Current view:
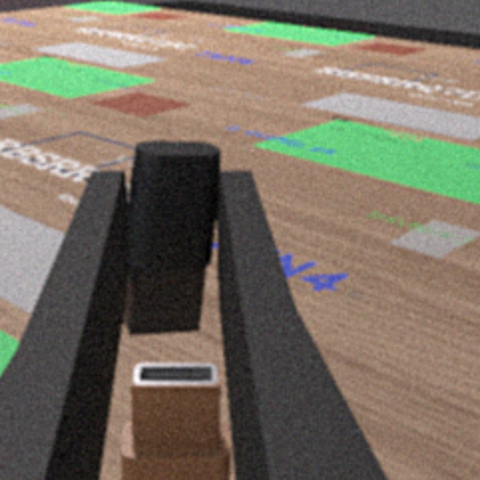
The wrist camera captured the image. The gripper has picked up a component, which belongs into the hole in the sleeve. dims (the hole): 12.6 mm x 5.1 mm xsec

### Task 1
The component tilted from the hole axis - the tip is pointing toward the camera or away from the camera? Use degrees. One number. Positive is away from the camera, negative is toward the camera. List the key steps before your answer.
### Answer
If it were straight, the component would be seen about 62° from end-on
It's seen about 62° from end-on
Its rear end leans 62 - 62 = 0°
=> 0
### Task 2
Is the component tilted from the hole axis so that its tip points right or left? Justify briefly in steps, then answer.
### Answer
Tip at (161, 327)
30 mm back along its center line: (178, 154)
If it were straight, that would be at (159, 153)
The difference has a component of 18.1 px right
At about 6.54 px/mm, that's 18.1 / 6.54 = 2.8 mm
Its rear end leans asin(2.8 / 30) = 5° that way, so its tip points left
=> Left
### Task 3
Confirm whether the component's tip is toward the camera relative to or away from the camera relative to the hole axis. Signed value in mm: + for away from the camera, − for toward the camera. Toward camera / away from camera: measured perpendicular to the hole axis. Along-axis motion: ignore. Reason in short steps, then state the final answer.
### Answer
Tip at (161, 327), hole at (175, 374)
Gap along the axis ≈ 11.0 mm
Pushed straight in, it lands at (162, 385)
Its miss has a component of 11.3 px toward the camera
Scale that way ≈ 3.1 px/mm
Offset = 11.3 / 3.1 = 3.6 mm
=> -3.6
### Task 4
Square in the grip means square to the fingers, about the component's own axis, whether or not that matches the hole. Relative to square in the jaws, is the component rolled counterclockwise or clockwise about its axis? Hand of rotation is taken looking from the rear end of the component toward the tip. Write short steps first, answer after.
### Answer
Across its tip, its midline runs from (126, 330) to (196, 325)
Square in the fingers, that would run from (125, 324) to (197, 330)
So it's rolled about 17° counterclockwise
=> Counterclockwise
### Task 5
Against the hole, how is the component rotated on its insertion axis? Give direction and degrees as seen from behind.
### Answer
Anticlockwise 17°
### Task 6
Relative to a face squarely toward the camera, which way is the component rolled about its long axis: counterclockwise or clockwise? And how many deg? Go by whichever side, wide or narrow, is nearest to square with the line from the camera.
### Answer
18° counterclockwise
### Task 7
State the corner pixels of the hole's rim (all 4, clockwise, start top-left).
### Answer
(140, 366), (211, 366), (212, 381), (139, 381)
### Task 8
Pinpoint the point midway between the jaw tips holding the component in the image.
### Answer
(172, 219)
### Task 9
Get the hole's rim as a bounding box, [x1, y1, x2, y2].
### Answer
[139, 366, 212, 381]
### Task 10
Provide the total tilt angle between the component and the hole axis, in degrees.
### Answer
5
